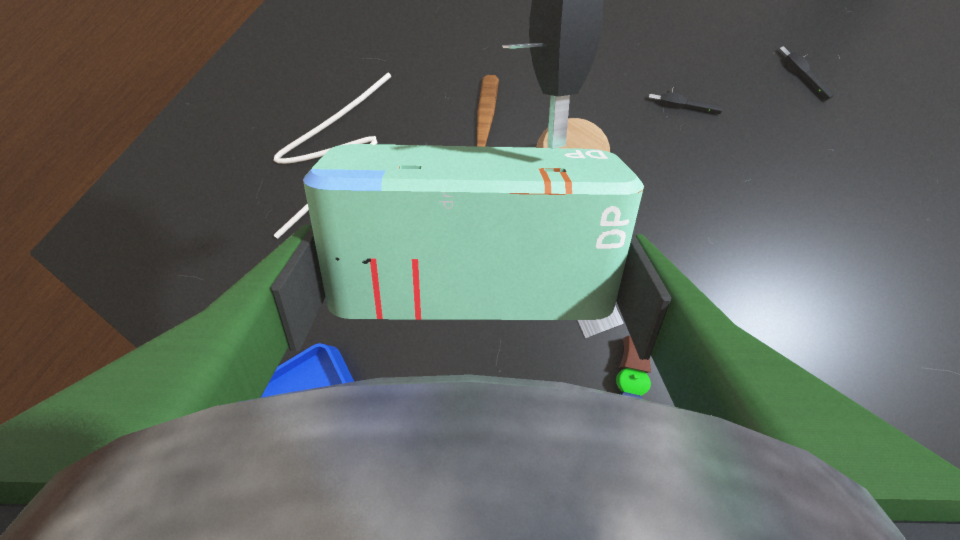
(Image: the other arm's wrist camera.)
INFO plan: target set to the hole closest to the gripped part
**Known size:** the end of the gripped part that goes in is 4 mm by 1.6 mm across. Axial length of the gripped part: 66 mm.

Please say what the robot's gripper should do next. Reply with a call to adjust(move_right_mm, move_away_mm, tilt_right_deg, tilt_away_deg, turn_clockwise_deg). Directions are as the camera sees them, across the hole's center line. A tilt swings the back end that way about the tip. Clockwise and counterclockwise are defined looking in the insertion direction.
adjust(0.3, -3.7, 3, 0, 33)
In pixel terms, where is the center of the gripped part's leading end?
[556, 146]
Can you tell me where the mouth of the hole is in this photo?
[555, 170]
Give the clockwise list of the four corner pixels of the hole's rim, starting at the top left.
[543, 168], [564, 168], [566, 171], [545, 171]
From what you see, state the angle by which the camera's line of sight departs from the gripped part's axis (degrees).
75
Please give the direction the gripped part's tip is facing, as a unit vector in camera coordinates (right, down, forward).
[0.02, 0.86, 0.51]
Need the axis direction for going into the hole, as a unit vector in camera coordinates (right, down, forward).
[-0.03, 0.85, 0.53]
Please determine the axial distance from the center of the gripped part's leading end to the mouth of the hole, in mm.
3.8
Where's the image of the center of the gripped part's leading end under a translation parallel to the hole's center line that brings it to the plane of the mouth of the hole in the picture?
[554, 164]
